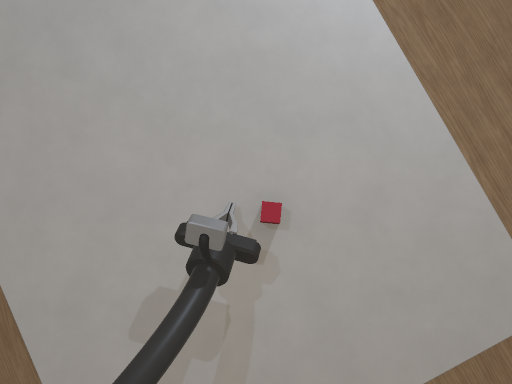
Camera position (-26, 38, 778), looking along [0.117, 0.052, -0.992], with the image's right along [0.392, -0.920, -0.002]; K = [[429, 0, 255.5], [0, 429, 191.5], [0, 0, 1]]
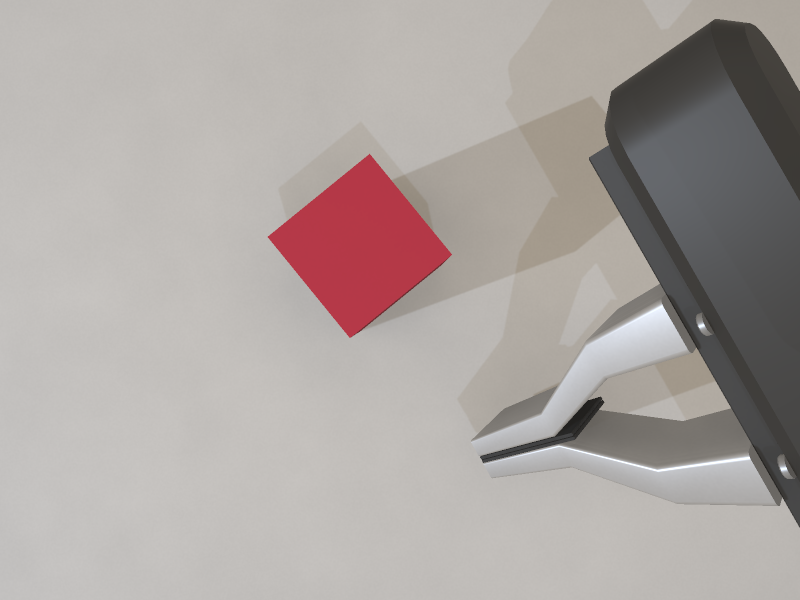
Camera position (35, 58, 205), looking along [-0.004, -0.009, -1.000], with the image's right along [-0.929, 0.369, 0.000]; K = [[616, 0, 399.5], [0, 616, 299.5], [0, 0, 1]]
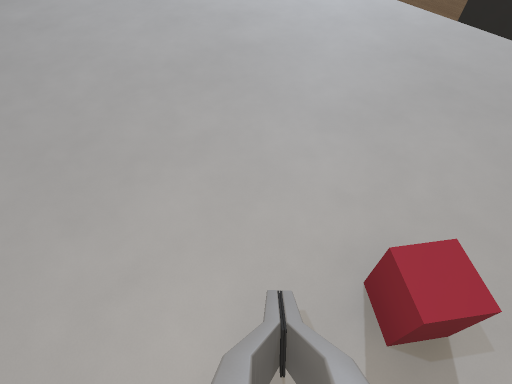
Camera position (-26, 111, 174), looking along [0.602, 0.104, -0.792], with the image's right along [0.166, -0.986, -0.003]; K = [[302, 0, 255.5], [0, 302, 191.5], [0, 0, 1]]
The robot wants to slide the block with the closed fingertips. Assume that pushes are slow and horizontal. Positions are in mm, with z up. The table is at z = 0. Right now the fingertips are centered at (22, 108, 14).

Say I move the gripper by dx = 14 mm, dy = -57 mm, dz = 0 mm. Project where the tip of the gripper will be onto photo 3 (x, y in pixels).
(391, 301)

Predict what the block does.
It slides along with almost no turn.

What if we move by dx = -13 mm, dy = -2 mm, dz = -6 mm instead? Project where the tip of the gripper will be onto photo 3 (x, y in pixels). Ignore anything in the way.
(278, 340)

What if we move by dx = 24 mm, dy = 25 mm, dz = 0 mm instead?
(240, 259)

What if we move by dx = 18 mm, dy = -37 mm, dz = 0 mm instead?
(352, 287)

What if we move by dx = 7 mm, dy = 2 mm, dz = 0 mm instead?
(277, 295)
